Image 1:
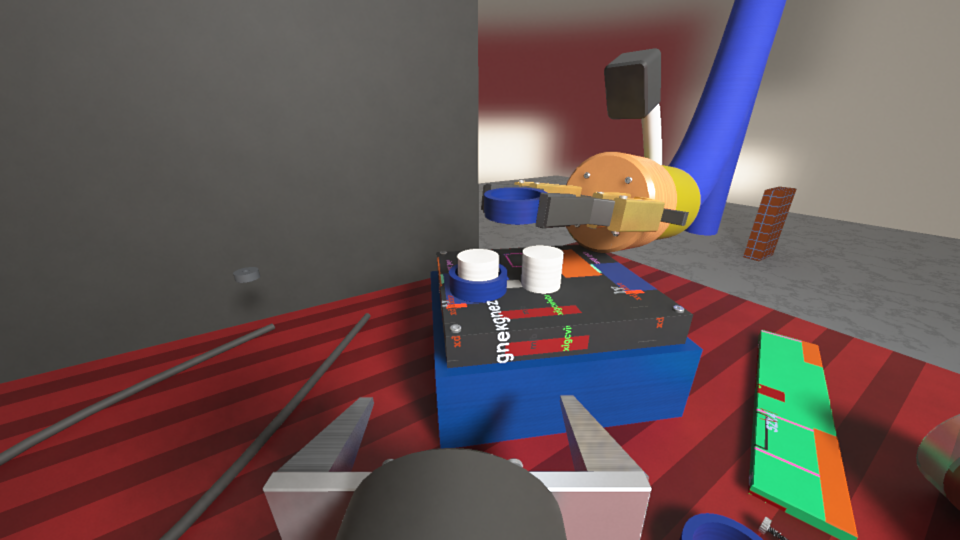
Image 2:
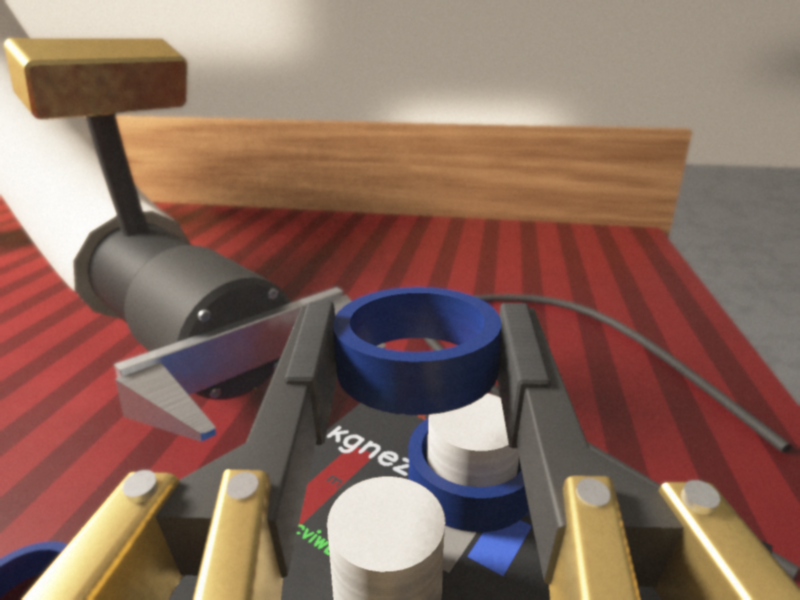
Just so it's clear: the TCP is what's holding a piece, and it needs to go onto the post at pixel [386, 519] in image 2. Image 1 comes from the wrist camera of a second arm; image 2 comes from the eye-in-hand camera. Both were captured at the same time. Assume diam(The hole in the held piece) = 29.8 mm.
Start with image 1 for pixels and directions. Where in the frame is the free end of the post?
[542, 252]
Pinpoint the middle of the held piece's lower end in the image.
[515, 215]
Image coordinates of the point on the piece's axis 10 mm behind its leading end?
[516, 198]
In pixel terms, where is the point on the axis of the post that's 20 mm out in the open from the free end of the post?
[545, 221]
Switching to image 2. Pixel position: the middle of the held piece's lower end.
[417, 368]
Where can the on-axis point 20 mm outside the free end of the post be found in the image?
[384, 448]
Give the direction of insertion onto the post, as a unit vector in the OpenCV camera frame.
[0.00, 0.90, 0.43]
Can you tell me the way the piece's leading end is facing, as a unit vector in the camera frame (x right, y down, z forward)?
[0.02, 0.91, 0.40]
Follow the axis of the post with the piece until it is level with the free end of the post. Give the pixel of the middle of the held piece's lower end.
[416, 456]
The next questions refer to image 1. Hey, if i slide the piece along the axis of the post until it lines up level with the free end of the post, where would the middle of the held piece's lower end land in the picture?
[514, 256]
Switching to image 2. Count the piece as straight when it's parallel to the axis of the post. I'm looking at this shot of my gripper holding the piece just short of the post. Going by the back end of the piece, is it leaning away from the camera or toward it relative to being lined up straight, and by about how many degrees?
Away from the camera, 2°
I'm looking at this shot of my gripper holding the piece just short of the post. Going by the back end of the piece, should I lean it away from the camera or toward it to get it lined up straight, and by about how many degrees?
Toward the camera, 2°
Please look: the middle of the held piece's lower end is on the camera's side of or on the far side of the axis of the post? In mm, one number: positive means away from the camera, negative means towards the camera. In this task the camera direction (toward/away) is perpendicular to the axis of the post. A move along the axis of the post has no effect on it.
20
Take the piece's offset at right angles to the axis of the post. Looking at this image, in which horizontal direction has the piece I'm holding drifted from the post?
To the right.
